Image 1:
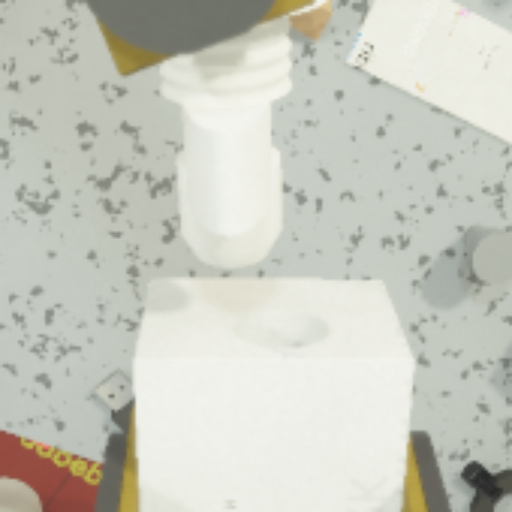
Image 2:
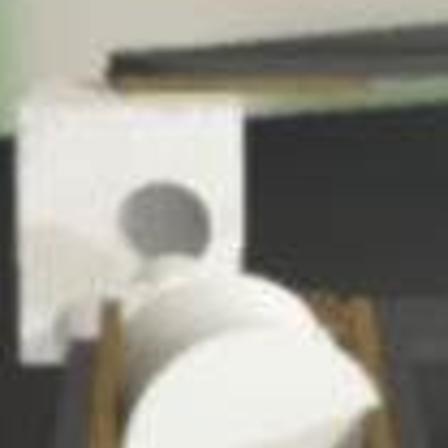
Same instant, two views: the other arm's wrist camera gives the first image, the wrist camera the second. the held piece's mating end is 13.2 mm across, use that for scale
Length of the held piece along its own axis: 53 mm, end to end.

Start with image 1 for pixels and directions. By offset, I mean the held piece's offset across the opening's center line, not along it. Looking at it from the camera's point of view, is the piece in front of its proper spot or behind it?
front

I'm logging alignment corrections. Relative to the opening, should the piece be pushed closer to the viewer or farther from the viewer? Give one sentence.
It should be pushed farther from the viewer.

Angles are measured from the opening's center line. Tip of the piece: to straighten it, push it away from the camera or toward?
Toward

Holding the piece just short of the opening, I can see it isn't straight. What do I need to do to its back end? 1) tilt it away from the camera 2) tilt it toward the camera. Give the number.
1

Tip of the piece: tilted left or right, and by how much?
Right by 2°

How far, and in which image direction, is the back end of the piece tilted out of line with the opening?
2° to the left
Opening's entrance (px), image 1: [281, 328]
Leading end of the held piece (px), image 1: [231, 249]
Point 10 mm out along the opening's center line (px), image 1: [282, 259]
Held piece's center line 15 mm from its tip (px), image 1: [228, 144]
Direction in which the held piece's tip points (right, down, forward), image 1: [0.03, 0.86, 0.51]
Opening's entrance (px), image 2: [162, 229]
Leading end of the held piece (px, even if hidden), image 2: [167, 298]
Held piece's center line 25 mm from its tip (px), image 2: [202, 359]
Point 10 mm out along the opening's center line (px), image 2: [161, 244]
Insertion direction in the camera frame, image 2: [0.00, -0.13, 0.99]
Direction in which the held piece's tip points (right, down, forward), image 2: [-0.17, -0.16, 0.97]
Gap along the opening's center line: 11.7 mm
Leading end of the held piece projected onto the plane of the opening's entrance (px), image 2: [168, 277]
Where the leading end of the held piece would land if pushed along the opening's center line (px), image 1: [231, 330]

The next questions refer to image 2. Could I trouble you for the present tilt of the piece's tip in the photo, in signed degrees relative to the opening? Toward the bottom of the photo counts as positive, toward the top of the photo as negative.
-2°
